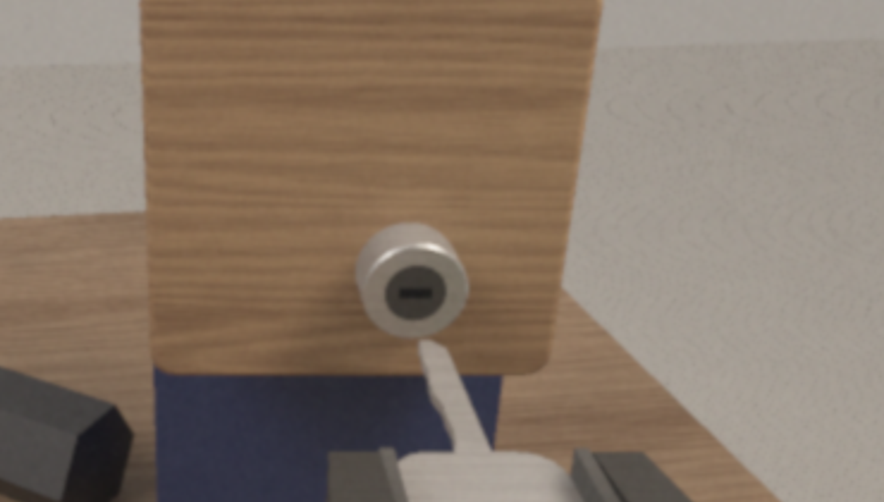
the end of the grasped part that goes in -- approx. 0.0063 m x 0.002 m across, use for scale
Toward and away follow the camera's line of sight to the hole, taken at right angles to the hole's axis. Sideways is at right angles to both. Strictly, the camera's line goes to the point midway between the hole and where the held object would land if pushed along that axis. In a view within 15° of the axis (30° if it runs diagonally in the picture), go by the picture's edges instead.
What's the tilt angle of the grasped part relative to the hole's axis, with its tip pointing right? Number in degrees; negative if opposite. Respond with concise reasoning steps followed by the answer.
Tip at [424, 345]
30 mm back along its center line: [464, 445]
If it were straight, that would be at [462, 445]
The difference has a component of 1.3 px right
At about 6.74 px/mm, that's 1.3 / 6.74 = 0.2 mm
Its tail end leans asin(0.2 / 30) = 0° that way
Answer: 0
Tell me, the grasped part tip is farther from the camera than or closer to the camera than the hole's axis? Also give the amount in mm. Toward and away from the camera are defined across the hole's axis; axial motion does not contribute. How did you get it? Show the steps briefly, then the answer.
Tip at [424, 345], hole at [415, 293]
Gap along the axis ≈ 21.2 mm
Pushed straight in, it lands at [404, 292]
Its miss has a component of 4.8 px closer to the camera
Scale that way ≈ 4.48 px/mm
Offset = 4.8 / 4.48 = 1.1 mm
Answer: 1.1 mm closer
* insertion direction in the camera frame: [0.00, -0.39, 0.92]
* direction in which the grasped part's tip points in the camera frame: [-0.01, -0.39, 0.92]
